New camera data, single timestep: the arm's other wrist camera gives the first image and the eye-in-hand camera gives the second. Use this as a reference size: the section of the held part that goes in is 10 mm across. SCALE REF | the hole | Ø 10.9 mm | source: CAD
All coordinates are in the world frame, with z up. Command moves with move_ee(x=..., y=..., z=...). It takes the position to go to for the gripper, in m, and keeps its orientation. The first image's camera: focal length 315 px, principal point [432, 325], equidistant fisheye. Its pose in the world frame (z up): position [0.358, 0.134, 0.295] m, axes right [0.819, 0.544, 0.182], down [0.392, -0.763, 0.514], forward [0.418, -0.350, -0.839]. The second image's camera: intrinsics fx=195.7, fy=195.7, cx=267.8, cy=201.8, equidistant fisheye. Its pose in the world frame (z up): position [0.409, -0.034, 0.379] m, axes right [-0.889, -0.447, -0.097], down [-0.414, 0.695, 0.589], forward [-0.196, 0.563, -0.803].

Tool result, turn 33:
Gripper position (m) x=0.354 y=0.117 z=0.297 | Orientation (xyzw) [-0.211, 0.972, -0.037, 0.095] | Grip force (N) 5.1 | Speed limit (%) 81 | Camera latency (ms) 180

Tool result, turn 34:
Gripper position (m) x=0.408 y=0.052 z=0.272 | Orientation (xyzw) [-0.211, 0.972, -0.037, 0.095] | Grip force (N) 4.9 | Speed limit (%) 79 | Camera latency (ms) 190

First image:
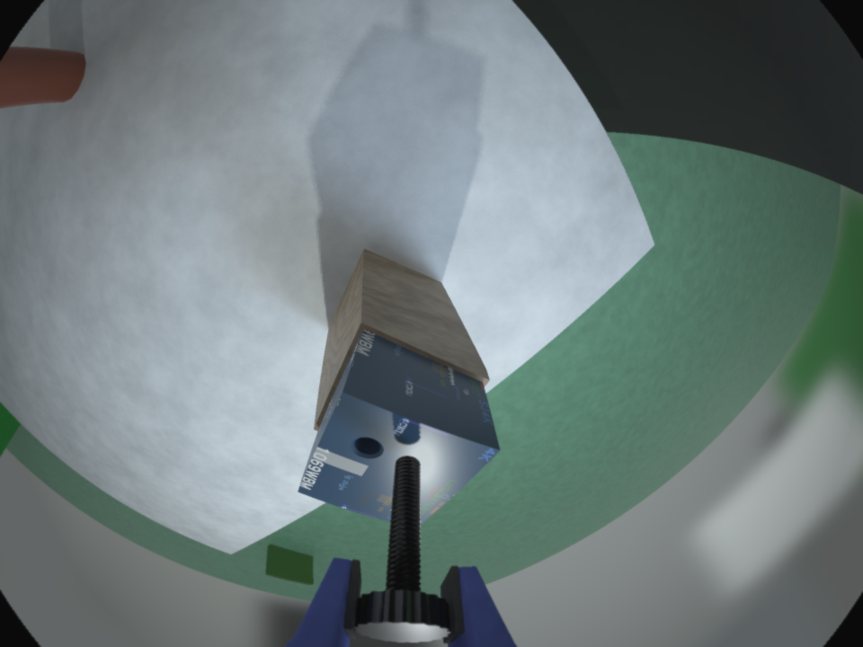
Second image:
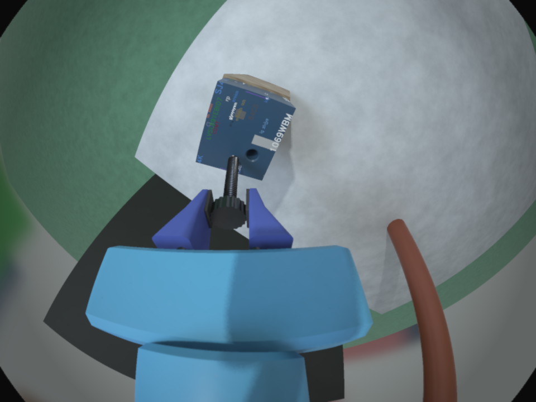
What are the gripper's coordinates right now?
x=0.408 y=0.052 z=0.272

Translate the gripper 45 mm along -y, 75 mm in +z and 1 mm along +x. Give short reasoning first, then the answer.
Now at x=0.408 y=0.052 z=0.272
Move by x=0.001 y=-0.045 z=0.075
x: 0.408 + 0.001 = 0.409
y: 0.052 - 0.045 = 0.007
z: 0.272 + 0.075 = 0.347
So: move_ee(x=0.409, y=0.007, z=0.347)

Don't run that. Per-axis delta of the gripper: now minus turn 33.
x=0.054 y=-0.065 z=-0.025
